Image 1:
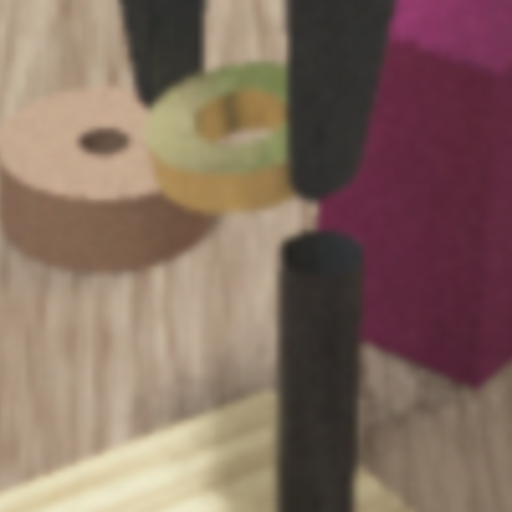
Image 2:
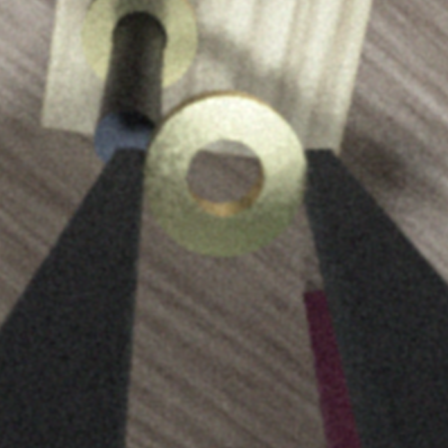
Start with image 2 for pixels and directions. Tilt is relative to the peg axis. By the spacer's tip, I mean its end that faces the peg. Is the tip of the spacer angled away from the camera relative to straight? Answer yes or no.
yes
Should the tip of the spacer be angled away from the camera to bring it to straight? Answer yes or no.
no
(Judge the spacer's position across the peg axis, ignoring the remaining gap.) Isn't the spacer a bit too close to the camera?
No
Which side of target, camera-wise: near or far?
Far.
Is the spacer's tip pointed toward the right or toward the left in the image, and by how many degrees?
Toward the left, 3°
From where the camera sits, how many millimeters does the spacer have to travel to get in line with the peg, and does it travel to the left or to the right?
13.2 mm, to the left
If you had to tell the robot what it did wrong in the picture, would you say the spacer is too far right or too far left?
I'd say it's too far right.
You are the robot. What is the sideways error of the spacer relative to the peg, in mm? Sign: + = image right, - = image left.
+13.2 mm
